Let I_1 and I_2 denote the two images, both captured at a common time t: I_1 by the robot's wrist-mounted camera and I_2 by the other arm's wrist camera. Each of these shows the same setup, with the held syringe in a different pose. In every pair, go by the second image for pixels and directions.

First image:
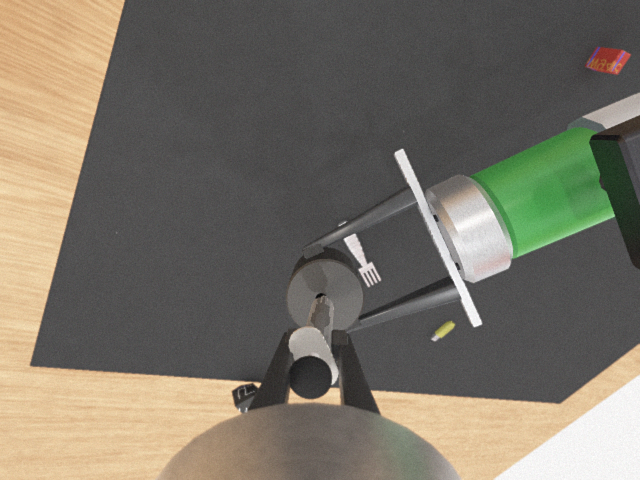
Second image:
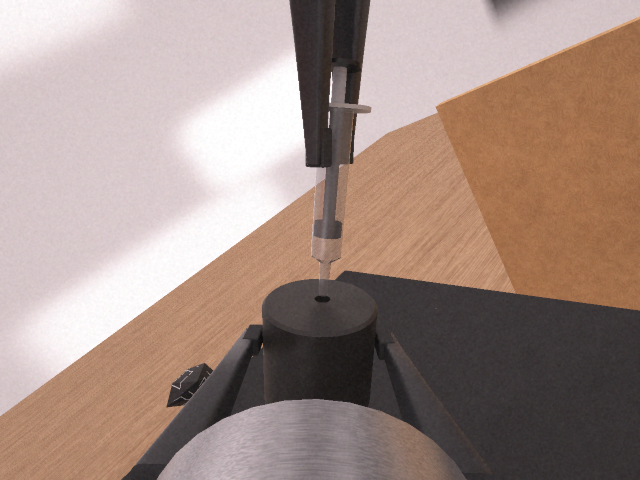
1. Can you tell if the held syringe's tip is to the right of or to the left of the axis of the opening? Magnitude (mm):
0 mm

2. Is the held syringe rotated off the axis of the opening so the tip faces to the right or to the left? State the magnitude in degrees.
2° left
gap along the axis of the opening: 3 mm

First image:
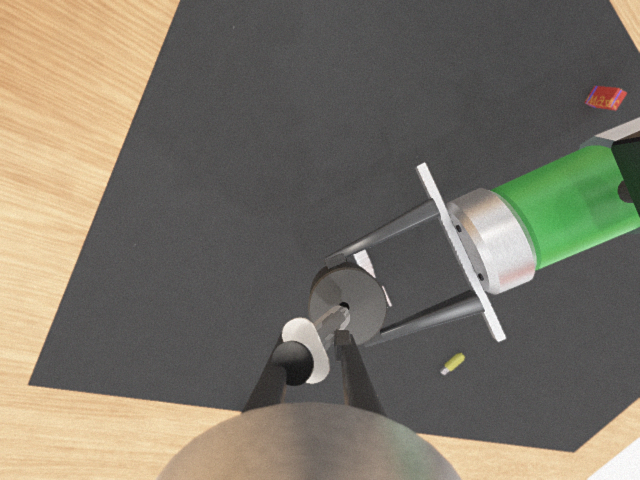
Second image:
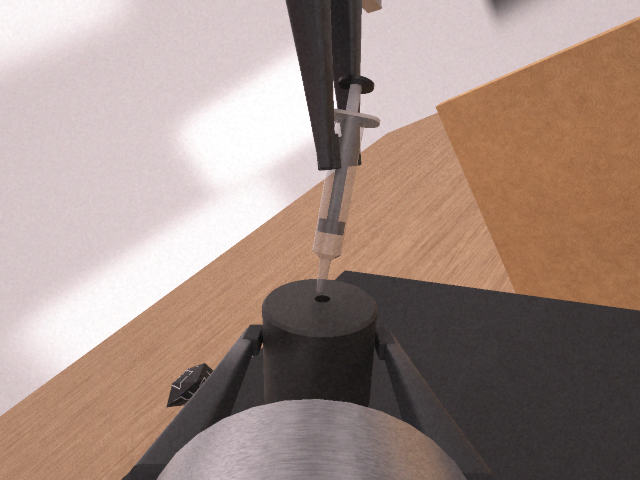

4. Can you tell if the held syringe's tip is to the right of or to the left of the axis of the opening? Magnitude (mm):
1 mm left

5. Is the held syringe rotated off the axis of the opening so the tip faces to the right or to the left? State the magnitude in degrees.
8° left
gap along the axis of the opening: 3 mm

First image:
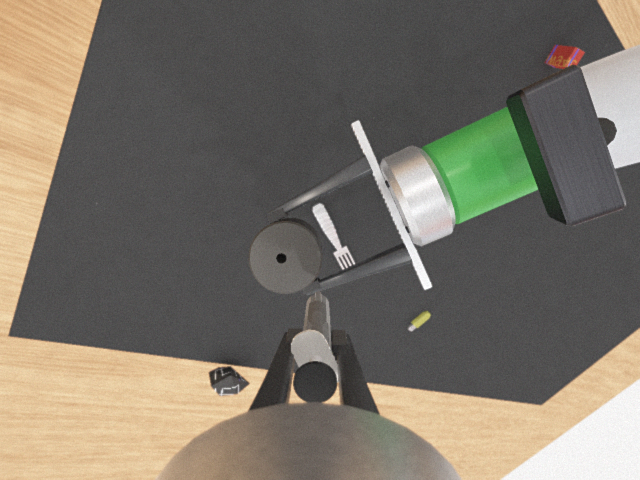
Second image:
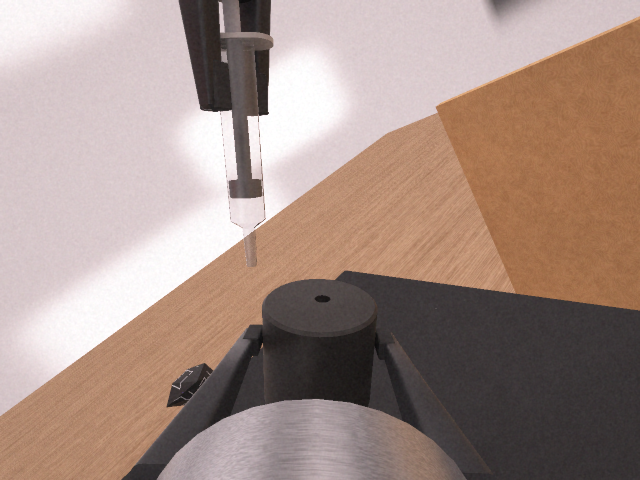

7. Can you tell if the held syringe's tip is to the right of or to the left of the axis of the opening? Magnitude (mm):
30 mm left

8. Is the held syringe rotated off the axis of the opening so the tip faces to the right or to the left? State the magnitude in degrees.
3° right
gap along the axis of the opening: 22 mm
